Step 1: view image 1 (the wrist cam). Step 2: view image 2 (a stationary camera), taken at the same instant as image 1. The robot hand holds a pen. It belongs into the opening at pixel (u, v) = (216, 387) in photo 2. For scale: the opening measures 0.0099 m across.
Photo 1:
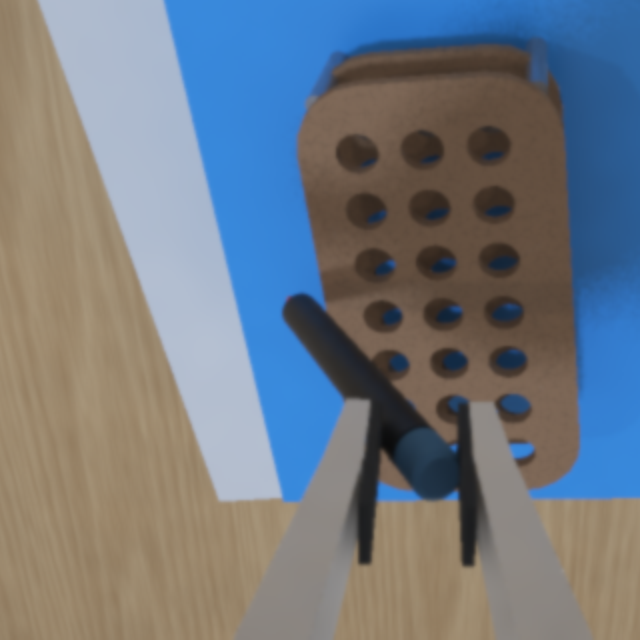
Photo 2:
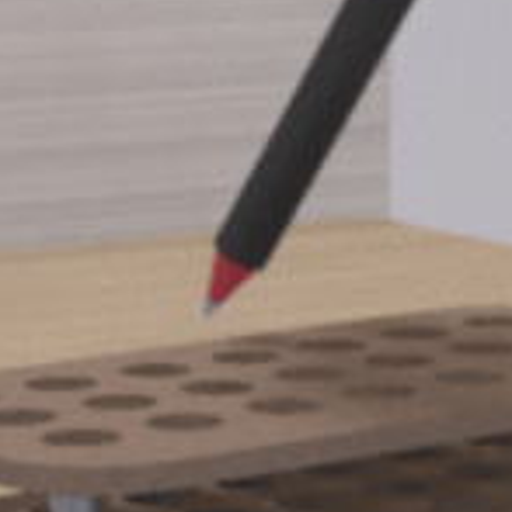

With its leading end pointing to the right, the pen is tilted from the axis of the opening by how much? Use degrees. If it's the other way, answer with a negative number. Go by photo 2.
-27

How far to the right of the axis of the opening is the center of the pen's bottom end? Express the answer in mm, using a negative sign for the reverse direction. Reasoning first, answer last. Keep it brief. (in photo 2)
Leading end at (205, 315), opening at (216, 387)
Gap along the axis ≈ 2.1 mm
Pushed straight in, it lands at (206, 328)
Its miss has a component of 10.2 px to the left
Scale that way ≈ 7.16 px/mm
Offset = 10.2 / 7.16 = 1.4 mm
Answer: -1.4

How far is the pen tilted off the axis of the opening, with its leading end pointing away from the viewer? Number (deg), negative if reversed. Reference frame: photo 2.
18

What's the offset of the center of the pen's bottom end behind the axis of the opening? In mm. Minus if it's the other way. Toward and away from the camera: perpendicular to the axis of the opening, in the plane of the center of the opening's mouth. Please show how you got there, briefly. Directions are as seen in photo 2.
Photo 2: leading end at (205, 315), opening at (216, 387)
Photo 1: leading end at (288, 297), opening at (449, 363)
Let g be the gap along the axis, d the offset away from photo 2's camera, and s the offset to the right in photo 2
s ≈ -1.4 mm
In photo 2 it looks 10.8 mm out along the axis: 0.98 g + 0.2 d = 10.8
In photo 1 it looks -41.0 mm across the axis (right is positive): -0.92 d + 0.38 s = -41.0
Solving: g = 2.0 mm, d = 44.0 mm
Answer: 44.0
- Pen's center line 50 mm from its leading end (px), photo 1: (349, 369)
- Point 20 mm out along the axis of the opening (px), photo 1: (442, 417)
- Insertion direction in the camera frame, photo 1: [0.09, -0.46, 0.89]
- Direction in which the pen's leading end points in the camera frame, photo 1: [-0.38, -0.17, 0.91]
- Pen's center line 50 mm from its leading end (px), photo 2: (365, 25)
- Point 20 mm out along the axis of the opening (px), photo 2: (215, 236)
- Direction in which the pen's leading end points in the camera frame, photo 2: [-0.41, 0.74, 0.53]
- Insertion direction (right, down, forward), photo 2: [0.03, 0.96, 0.28]
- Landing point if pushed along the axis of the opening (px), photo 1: (290, 292)
